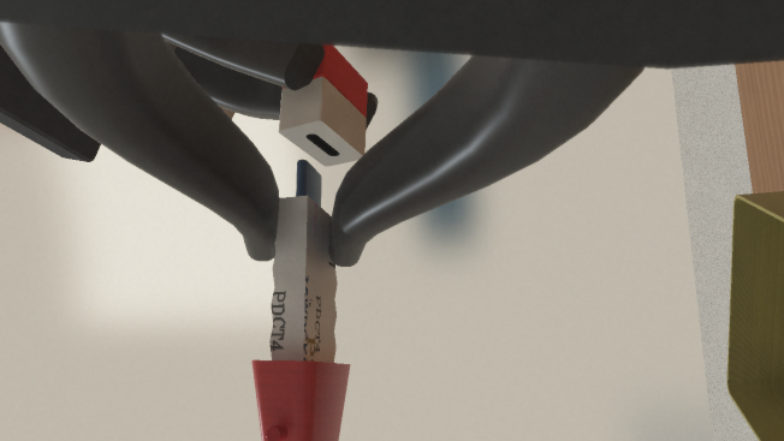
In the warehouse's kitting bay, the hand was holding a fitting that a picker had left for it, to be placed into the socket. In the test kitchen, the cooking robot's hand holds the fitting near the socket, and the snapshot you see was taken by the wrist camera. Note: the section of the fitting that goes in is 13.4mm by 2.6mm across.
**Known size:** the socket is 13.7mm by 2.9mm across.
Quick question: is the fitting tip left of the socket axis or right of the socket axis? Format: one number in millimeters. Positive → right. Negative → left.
-3

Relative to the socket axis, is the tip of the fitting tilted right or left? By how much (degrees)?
left, 2 degrees

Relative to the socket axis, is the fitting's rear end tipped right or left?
right

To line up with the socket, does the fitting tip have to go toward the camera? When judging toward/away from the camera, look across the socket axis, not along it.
no

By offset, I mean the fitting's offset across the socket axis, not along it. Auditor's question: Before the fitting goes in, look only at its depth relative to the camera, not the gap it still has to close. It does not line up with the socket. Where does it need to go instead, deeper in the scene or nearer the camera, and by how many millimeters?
Deeper in the scene, 8 mm

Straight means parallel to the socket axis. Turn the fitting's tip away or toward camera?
away

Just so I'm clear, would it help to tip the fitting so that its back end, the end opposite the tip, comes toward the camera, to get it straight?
Yes

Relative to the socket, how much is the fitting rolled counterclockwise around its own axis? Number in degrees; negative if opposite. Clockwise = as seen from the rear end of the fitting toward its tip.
-13

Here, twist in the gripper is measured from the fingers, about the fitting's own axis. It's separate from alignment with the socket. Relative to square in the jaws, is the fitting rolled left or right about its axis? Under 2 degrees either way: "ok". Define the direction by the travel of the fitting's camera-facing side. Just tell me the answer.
left

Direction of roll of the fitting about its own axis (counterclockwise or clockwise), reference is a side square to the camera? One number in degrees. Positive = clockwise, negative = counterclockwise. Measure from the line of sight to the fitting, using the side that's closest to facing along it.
-20
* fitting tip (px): (309, 168)
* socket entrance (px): (323, 145)
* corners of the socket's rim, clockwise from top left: (305, 136), (314, 133), (340, 154), (331, 156)
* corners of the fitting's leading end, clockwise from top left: (296, 160), (305, 159), (322, 176), (313, 177)
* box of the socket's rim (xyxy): [305, 133, 340, 156]
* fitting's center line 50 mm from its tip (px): (304, 371)
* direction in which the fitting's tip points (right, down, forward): [0.02, -0.98, 0.17]
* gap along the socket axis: 10 mm
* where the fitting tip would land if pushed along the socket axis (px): (312, 130)
